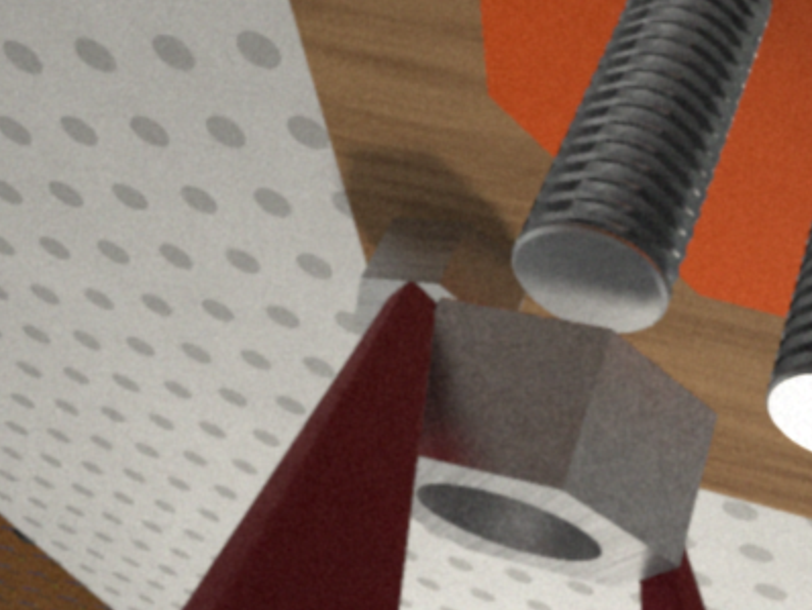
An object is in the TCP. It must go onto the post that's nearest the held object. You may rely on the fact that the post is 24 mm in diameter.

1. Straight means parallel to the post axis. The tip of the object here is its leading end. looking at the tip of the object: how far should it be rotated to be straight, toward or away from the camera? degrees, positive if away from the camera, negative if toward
+9°
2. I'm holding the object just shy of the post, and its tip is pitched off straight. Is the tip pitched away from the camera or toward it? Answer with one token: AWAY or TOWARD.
TOWARD
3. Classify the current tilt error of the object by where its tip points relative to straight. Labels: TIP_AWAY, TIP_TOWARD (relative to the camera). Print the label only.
TIP_TOWARD
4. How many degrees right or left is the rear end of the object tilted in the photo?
4° right.
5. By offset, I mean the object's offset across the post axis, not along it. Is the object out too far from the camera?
Yes
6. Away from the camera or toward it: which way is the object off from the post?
away
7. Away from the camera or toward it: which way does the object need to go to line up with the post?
toward
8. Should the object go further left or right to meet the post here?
left
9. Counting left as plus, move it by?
1 mm
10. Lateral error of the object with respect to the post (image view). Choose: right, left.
Right
